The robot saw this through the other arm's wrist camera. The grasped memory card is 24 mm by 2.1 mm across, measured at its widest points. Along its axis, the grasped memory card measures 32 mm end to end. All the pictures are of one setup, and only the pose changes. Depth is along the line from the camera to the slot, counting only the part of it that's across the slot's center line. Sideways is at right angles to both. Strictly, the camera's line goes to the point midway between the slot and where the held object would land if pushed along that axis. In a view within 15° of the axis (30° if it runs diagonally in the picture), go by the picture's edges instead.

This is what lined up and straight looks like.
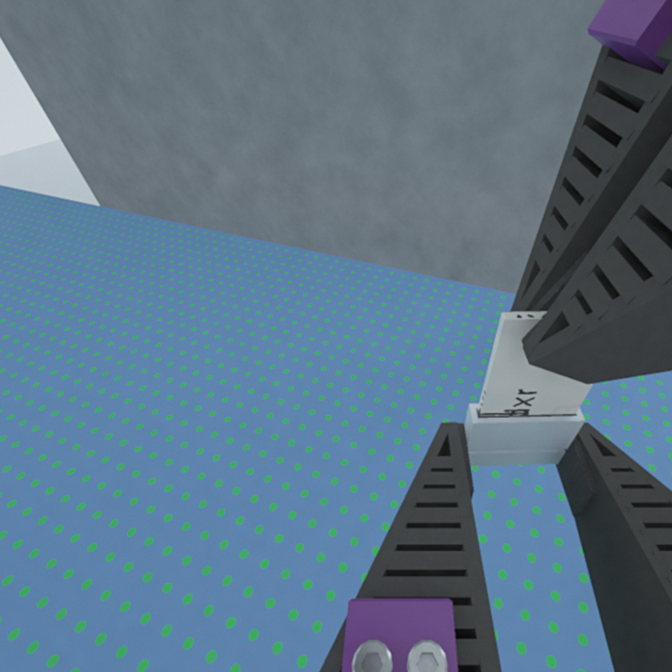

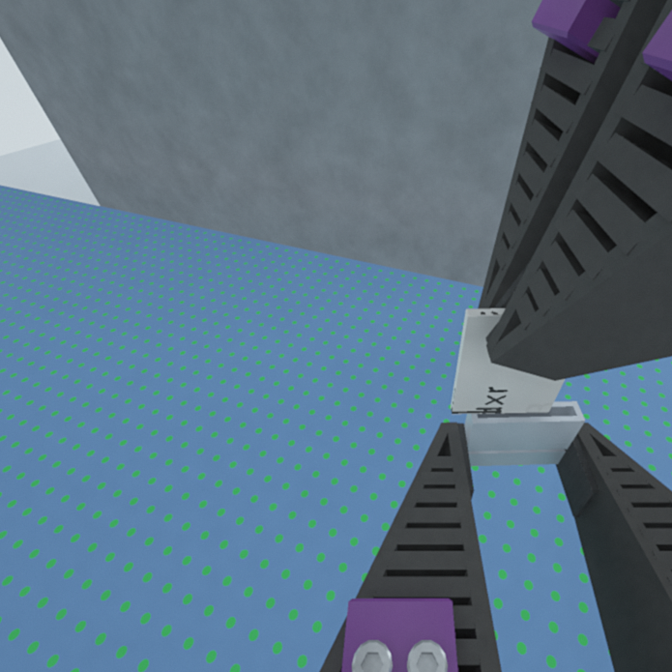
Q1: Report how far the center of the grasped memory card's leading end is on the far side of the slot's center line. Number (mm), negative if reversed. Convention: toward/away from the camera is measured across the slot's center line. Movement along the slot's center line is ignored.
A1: -3

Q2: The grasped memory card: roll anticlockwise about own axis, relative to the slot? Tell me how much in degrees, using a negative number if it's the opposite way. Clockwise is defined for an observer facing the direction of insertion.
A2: 0

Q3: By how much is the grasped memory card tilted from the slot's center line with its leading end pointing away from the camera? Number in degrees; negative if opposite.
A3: 0
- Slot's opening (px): [526, 412]
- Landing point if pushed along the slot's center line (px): [498, 412]

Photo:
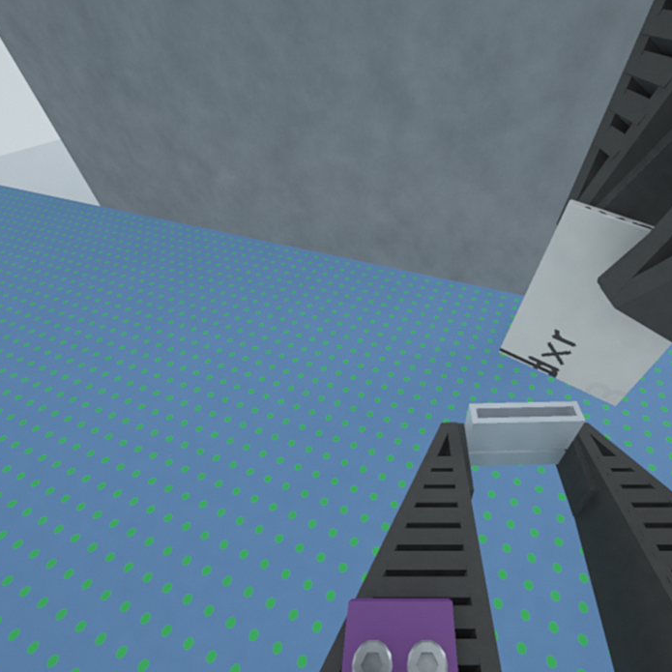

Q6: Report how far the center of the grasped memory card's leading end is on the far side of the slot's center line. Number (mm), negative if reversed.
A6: -4

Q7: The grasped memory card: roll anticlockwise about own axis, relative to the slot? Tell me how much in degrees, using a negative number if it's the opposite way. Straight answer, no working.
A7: -30

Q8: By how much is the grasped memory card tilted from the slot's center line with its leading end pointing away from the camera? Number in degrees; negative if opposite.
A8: -7
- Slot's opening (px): [526, 412]
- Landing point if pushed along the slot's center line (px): [531, 427]

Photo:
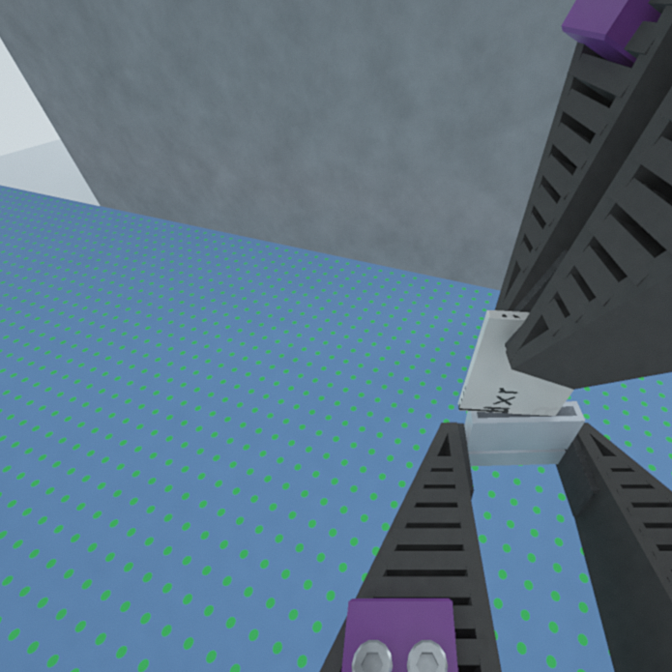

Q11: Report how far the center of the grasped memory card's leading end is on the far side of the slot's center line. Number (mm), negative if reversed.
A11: -2

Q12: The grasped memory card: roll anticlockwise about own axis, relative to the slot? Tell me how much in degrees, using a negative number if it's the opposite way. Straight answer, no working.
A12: -3

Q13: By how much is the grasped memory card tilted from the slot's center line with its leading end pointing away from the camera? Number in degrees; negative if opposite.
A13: 1
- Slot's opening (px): [526, 412]
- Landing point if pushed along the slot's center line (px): [505, 412]

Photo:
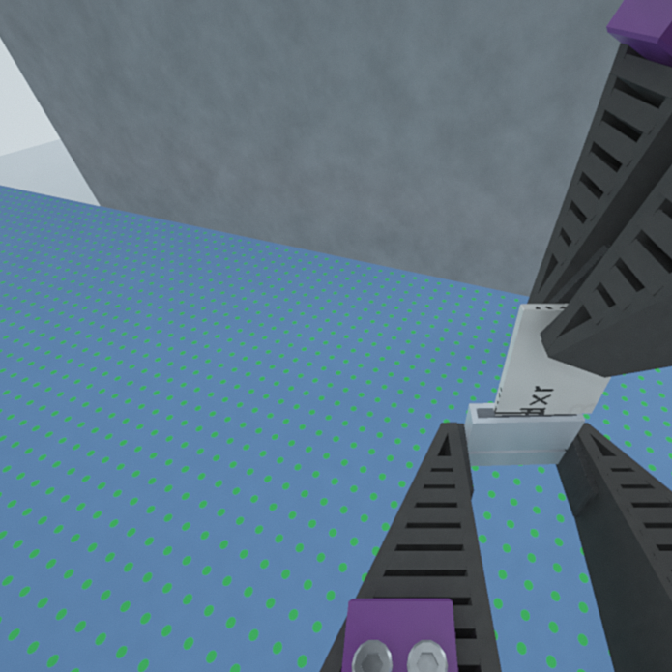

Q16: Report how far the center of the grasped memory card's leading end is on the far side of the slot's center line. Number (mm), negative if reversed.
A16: 2

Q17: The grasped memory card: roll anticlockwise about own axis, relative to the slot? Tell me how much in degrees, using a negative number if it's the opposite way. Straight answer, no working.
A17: 0

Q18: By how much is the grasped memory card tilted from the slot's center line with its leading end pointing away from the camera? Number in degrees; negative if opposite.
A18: -4
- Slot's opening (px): [526, 412]
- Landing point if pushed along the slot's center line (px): [541, 412]

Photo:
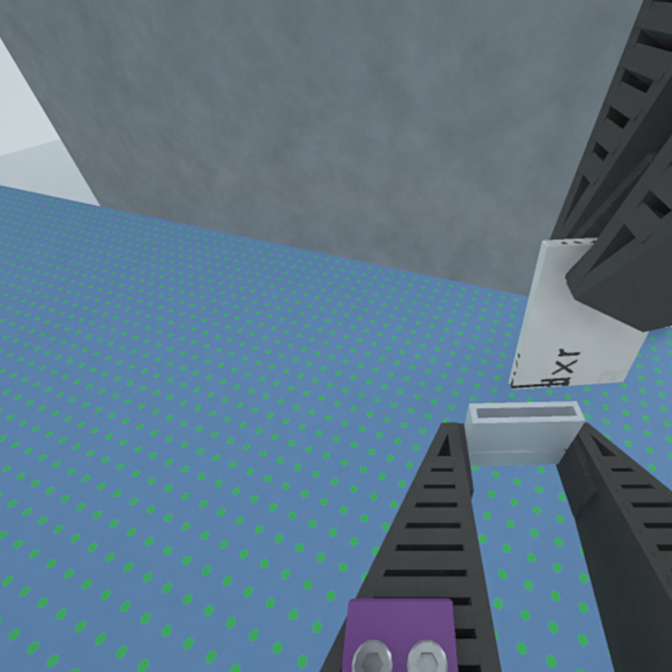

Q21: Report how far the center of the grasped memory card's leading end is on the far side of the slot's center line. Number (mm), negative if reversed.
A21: -1

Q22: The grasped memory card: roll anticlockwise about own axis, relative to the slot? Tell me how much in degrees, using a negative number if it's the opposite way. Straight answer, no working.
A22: 3

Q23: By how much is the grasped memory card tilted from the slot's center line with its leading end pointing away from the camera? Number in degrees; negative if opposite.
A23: -4
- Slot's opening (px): [526, 412]
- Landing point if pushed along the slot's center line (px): [545, 423]

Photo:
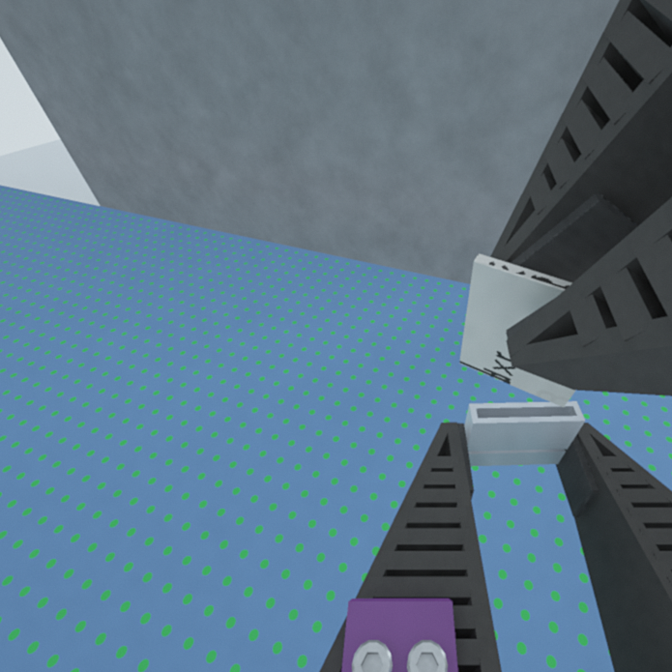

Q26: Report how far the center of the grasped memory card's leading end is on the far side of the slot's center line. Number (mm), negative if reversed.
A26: -3

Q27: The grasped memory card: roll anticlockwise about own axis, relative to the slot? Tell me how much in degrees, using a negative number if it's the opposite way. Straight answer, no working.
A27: -31

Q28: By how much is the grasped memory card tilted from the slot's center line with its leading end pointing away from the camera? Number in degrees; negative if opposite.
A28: 10
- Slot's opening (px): [526, 412]
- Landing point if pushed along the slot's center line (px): [499, 413]

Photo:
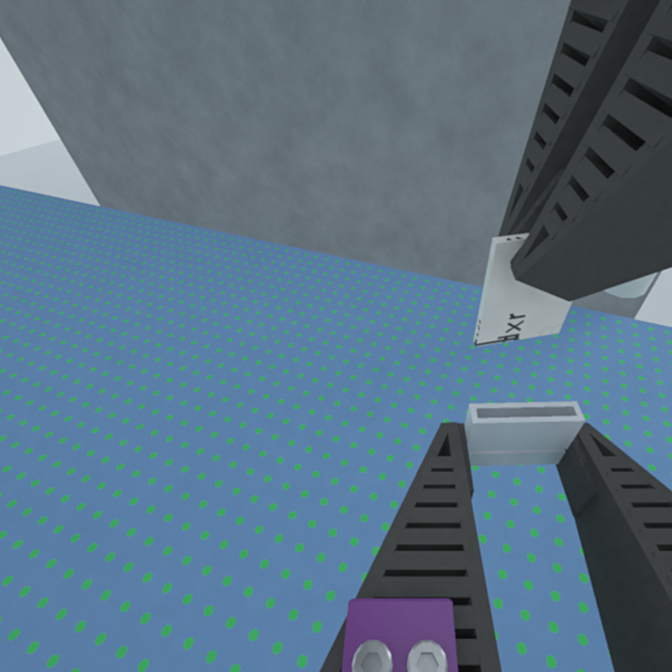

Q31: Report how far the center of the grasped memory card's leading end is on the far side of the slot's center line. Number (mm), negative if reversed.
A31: 17

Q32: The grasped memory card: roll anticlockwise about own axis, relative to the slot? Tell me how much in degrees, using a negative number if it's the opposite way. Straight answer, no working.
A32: 10

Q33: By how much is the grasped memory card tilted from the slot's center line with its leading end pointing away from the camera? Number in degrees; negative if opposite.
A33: 3
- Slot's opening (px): [526, 412]
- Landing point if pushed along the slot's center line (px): [510, 355]
